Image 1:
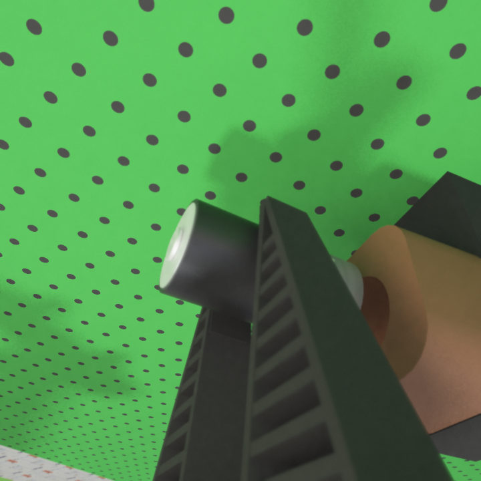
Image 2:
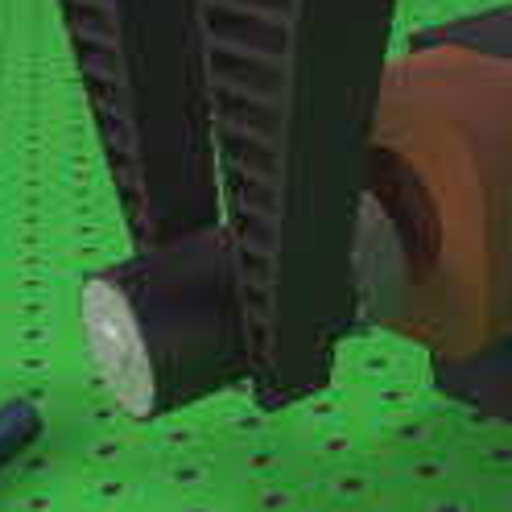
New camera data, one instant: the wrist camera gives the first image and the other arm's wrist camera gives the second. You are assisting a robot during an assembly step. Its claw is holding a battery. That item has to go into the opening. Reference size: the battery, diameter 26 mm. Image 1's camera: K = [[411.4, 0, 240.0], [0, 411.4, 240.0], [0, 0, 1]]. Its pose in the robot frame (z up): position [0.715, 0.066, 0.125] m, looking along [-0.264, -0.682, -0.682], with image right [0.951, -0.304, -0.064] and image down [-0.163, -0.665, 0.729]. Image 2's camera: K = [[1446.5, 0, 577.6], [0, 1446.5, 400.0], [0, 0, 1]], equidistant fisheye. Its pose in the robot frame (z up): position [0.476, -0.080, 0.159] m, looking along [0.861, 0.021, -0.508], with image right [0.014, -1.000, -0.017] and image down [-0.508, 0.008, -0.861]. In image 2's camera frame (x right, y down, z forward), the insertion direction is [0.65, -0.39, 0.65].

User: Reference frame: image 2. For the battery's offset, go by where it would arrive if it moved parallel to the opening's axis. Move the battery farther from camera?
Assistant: No
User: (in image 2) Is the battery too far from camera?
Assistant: Yes
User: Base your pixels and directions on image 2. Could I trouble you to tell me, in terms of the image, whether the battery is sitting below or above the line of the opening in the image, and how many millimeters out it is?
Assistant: Below, 4 mm
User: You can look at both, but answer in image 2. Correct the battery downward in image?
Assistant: No
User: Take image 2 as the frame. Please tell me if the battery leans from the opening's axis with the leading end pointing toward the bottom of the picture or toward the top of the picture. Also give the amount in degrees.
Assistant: down, 3°
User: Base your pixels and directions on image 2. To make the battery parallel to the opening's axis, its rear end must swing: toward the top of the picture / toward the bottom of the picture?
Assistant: down
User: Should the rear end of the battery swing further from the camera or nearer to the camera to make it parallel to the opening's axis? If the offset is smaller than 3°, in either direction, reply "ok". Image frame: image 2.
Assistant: nearer
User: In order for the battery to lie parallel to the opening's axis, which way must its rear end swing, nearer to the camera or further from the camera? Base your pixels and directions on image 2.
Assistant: nearer
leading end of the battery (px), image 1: (334, 303)
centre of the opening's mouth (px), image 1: (359, 320)
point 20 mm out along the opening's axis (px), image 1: (298, 302)
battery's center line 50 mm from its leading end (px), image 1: (176, 244)
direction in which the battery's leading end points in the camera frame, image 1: [0.89, 0.35, 0.30]
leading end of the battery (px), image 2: (363, 252)
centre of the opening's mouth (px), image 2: (388, 216)
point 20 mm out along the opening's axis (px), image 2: (303, 254)
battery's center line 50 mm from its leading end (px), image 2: (115, 348)
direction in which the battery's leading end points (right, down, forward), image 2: [0.72, -0.36, 0.59]
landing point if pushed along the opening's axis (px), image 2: (393, 238)
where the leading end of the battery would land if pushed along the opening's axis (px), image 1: (355, 310)
